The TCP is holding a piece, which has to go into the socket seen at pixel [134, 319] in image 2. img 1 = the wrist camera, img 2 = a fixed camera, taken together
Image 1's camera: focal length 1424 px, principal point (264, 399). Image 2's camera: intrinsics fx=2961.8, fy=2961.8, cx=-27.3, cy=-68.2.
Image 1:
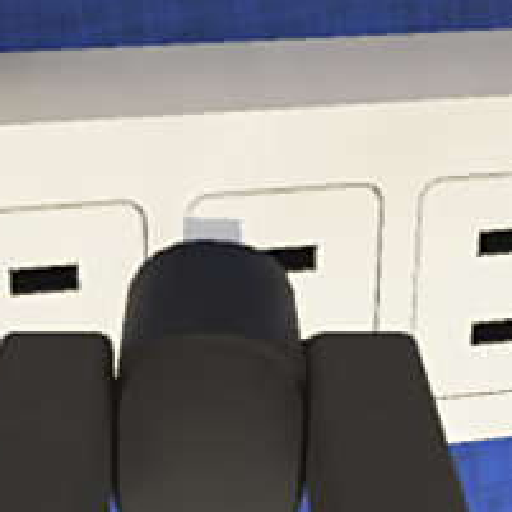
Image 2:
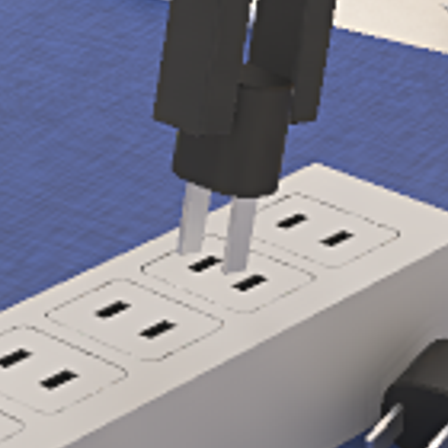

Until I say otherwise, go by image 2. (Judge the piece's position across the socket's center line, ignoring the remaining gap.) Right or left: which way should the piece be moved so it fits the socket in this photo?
left
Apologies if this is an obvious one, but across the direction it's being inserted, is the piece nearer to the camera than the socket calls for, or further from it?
further
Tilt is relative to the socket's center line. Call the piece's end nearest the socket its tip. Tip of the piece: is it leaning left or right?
Left.
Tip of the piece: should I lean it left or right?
Right.
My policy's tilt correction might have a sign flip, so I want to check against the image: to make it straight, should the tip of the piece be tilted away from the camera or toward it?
The tip should be tilted away from the camera.
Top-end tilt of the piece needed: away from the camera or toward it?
The top end needs tilting 10° toward the camera.
